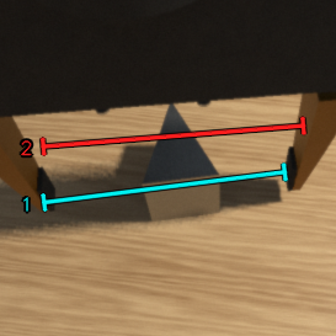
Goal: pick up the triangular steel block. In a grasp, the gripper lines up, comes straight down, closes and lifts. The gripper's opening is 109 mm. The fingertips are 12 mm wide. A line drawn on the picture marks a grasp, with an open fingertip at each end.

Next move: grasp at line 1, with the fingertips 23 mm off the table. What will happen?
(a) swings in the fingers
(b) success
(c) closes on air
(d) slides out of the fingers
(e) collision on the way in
b
